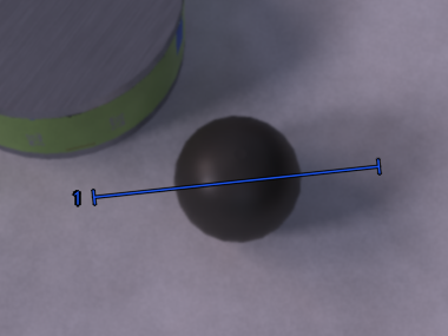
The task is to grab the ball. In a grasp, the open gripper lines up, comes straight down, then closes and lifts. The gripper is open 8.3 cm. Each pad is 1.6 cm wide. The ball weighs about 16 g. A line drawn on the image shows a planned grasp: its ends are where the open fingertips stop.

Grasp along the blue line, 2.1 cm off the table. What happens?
It's held firmly, and lifts cleanly.
